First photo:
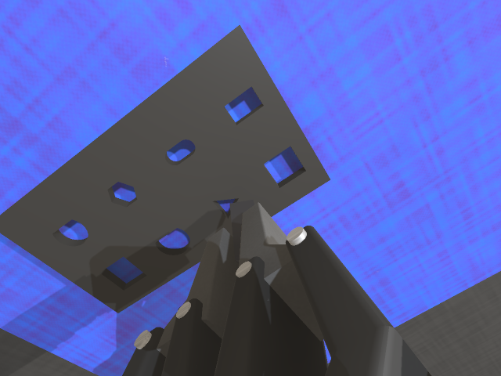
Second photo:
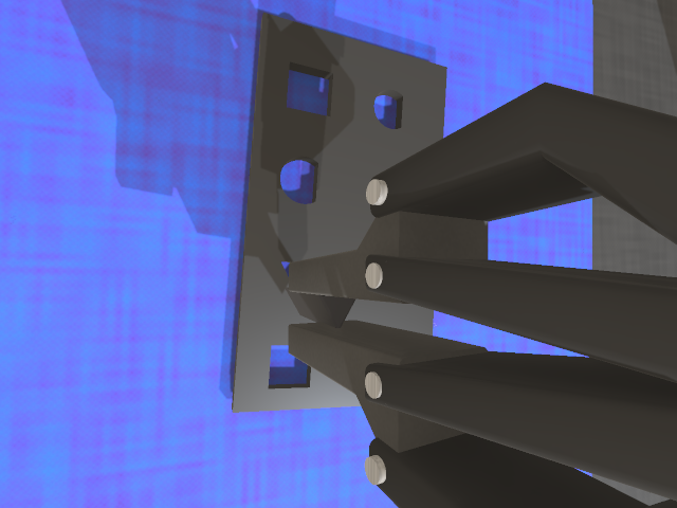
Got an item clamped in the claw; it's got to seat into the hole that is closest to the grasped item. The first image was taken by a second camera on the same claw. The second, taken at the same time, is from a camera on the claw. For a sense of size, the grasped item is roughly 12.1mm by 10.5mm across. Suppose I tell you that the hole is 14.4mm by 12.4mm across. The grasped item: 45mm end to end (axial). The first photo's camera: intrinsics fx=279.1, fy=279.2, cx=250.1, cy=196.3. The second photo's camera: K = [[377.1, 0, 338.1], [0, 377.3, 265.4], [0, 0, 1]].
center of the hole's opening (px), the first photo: [226, 206]
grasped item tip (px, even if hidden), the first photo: [242, 206]
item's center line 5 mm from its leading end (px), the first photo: [243, 211]
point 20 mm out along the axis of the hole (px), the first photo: [227, 226]
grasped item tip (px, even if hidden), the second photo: [299, 296]
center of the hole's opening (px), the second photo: [297, 272]
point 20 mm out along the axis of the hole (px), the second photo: [310, 272]
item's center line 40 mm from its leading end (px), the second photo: [333, 304]
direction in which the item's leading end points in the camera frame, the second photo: [-0.34, 0.02, 0.94]
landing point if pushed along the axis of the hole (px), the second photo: [294, 295]
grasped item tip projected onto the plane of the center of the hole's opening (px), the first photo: [240, 198]

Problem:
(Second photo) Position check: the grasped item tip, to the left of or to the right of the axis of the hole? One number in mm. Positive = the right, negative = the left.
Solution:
-1.3

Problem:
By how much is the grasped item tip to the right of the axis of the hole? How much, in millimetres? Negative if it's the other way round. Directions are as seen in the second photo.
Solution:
-1.3

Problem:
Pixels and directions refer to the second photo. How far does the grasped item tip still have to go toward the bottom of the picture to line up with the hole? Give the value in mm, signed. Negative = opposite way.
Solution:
-9.2

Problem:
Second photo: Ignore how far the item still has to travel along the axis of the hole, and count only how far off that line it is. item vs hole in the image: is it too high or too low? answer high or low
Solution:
low

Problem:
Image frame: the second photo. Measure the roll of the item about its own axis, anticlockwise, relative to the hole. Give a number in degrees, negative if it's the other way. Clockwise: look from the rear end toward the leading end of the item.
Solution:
+3.6

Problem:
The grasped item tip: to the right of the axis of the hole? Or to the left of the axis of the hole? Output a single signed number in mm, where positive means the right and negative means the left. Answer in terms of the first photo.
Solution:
+8.4
